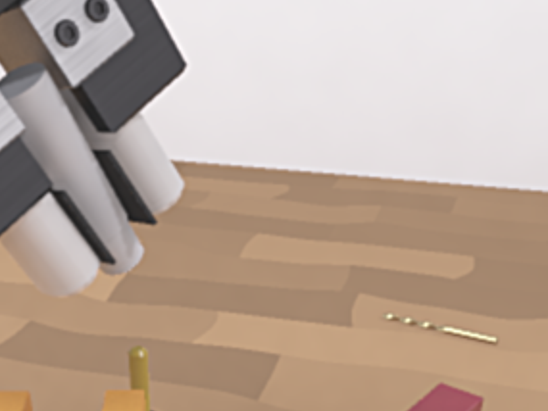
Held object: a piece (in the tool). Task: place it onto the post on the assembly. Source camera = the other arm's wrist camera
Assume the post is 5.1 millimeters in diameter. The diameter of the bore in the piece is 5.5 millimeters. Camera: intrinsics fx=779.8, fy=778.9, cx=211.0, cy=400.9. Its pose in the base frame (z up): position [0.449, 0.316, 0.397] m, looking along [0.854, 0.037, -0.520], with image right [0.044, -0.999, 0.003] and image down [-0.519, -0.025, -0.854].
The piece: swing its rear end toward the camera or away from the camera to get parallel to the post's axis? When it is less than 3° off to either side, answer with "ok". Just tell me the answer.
away

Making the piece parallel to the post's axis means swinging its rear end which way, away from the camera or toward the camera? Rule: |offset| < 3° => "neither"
away

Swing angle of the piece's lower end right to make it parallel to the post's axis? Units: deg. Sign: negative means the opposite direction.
-22

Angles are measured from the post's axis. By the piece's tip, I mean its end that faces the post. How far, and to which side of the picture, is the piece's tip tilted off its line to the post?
22° to the right

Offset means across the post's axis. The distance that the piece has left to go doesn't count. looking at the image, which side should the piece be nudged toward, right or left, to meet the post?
right

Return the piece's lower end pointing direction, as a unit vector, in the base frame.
[0.33, -0.33, -0.88]

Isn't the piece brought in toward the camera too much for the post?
Yes

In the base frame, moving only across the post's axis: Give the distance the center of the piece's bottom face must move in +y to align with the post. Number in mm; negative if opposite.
-1.5

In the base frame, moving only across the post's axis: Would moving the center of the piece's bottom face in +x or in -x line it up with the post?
+x

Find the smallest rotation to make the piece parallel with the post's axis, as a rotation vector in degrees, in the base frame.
[20, 20, 0]

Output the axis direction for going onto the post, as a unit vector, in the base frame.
[0.00, 0.00, -1.00]
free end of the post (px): (137, 348)
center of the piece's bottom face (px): (121, 259)
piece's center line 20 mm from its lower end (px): (82, 192)
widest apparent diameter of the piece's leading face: 47 px
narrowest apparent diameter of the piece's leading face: 27 px
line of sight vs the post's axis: 63°
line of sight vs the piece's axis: 55°
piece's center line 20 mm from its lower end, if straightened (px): (116, 173)
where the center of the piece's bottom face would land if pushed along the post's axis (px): (128, 361)
